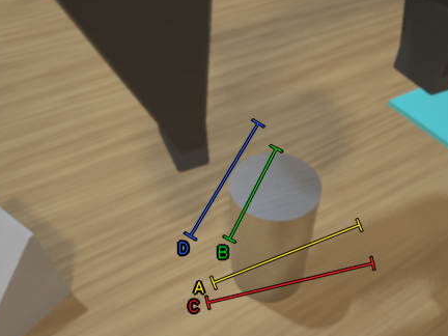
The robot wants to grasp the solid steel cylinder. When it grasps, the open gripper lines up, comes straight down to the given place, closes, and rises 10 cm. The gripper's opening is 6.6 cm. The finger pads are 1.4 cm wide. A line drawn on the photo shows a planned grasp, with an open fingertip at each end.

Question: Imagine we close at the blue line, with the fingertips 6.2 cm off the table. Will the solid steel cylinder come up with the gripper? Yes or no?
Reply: No
